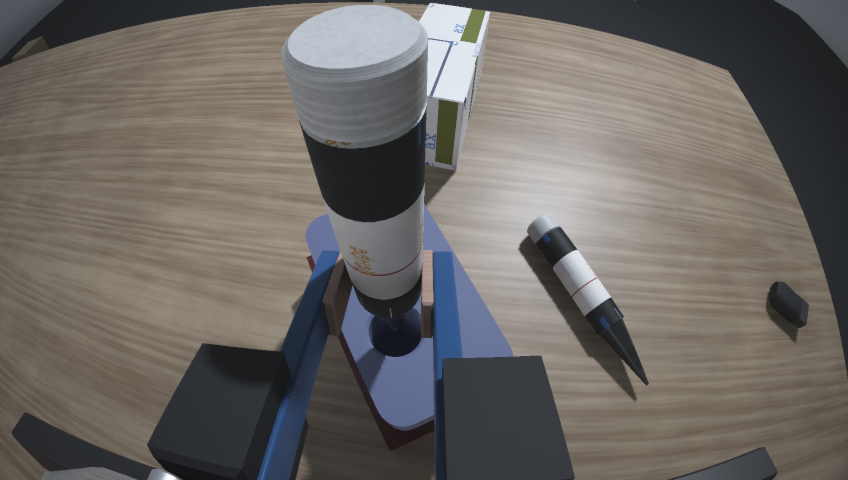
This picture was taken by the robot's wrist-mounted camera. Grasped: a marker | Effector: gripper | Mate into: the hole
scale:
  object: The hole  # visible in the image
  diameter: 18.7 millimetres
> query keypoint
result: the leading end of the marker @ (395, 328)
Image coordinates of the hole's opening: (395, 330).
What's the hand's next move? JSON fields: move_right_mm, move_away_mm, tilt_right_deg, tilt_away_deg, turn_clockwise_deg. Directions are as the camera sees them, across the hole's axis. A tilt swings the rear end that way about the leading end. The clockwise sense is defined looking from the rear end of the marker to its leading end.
{"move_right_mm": -0.1, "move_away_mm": -0.4, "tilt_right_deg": 0, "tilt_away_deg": 0, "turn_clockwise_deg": 0}
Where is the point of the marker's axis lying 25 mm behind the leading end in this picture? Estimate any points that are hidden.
(391, 302)
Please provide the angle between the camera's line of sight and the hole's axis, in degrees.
17.3
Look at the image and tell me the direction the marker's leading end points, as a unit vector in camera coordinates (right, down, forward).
[-0.01, 0.53, 0.85]
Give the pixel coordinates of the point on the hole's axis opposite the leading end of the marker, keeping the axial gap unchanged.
(395, 329)
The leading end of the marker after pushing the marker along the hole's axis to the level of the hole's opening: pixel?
(395, 329)
